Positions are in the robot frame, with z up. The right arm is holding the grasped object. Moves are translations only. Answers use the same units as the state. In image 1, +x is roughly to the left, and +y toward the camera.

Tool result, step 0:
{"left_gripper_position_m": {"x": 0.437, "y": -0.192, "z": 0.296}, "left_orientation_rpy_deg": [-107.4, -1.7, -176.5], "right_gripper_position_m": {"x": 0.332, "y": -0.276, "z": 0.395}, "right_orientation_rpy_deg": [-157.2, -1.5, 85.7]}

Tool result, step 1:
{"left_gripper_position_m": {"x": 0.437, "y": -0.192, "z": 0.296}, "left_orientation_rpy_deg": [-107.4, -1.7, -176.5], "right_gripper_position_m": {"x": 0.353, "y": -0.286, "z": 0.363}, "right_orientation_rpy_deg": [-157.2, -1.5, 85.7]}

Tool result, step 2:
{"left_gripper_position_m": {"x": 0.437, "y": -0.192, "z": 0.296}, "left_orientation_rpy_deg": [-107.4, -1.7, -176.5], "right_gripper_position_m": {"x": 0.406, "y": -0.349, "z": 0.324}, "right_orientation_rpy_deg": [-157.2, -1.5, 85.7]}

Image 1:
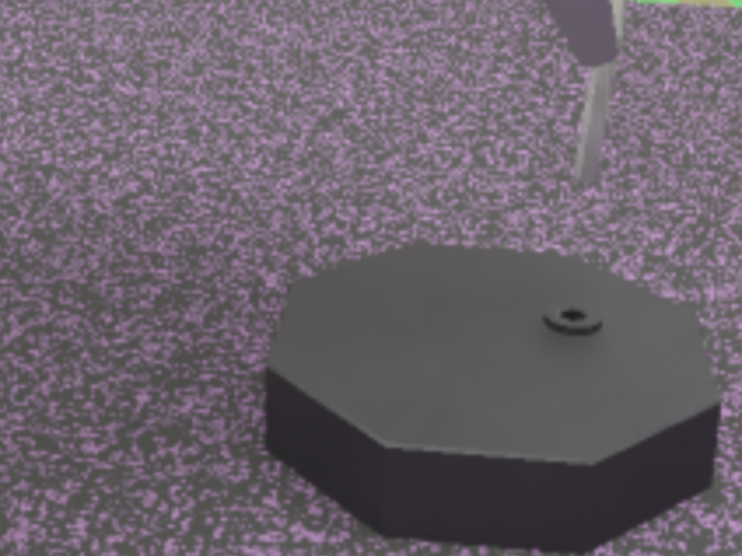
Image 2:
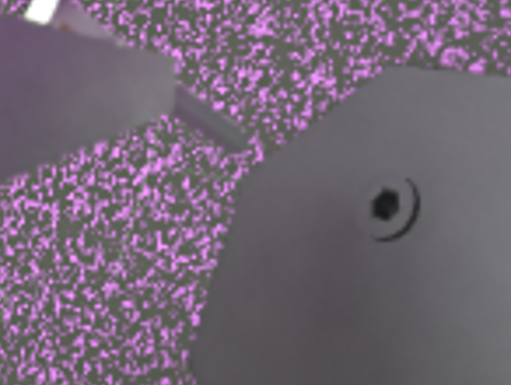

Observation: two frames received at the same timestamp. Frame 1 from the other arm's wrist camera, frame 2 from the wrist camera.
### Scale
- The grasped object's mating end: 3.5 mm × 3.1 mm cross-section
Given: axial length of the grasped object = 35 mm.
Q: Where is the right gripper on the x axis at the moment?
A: 0.406 m
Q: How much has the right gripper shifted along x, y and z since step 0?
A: {"x": 0.074, "y": -0.073, "z": -0.071}
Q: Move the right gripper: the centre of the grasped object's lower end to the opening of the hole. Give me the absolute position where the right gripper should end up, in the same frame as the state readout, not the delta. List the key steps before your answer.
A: Now at {"x": 0.406, "y": -0.349, "z": 0.324}
Move by {"x": 0.002, "y": 0.011, "z": -0.016}
x: 0.406 + 0.002 = 0.408
y: -0.349 + 0.011 = -0.338
z: 0.324 - 0.016 = 0.308
Final answer: {"x": 0.408, "y": -0.338, "z": 0.308}
